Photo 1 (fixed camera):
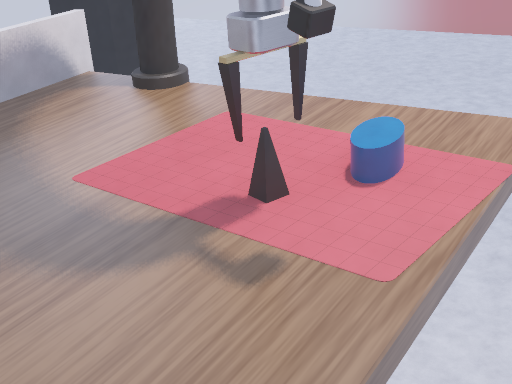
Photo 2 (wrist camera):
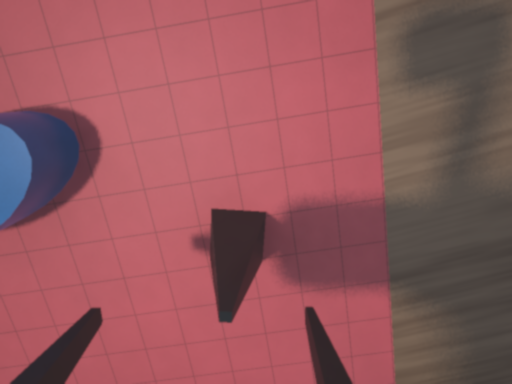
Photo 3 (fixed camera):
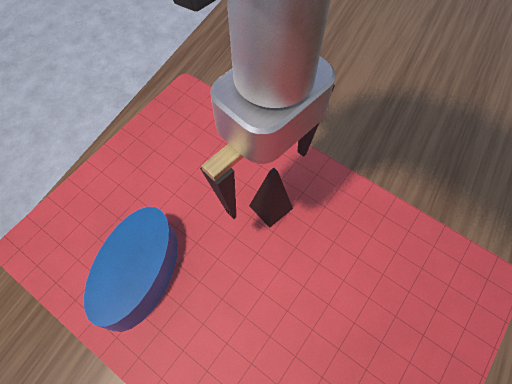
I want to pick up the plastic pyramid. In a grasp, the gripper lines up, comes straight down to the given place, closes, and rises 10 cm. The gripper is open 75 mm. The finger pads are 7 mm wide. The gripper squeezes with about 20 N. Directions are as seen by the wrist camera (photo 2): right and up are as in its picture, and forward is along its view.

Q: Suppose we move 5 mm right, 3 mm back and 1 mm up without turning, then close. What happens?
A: It's held firmly, and lifts cleanly.
